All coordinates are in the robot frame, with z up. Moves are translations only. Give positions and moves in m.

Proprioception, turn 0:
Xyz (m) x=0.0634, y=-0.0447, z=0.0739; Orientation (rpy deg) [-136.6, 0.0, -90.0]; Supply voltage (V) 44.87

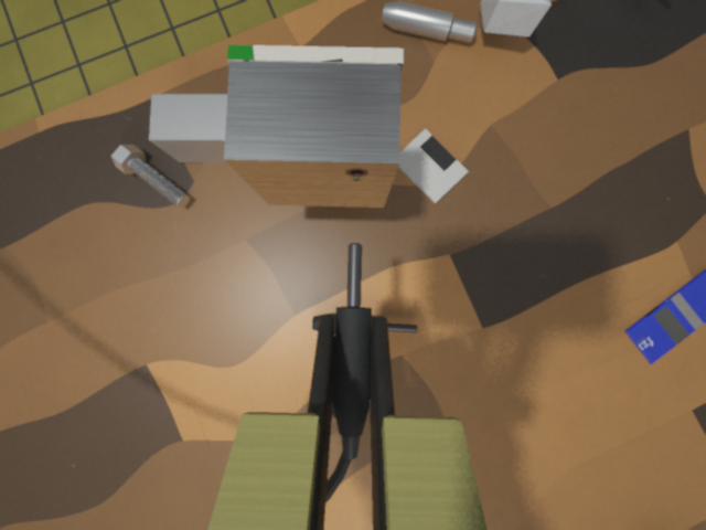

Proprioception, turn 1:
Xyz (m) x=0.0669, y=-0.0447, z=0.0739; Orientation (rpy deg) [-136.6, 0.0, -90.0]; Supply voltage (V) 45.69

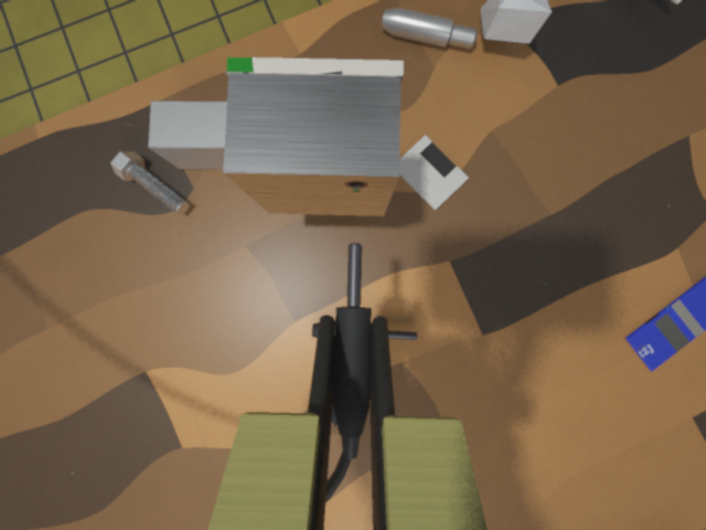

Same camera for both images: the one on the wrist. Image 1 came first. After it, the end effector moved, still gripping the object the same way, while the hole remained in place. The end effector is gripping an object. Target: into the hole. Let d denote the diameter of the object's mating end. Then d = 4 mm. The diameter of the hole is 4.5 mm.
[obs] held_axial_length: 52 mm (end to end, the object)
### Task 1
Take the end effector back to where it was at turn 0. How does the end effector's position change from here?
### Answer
x=-0.0035, y=0.0000, z=0.0000
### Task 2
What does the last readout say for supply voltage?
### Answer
45.69 V
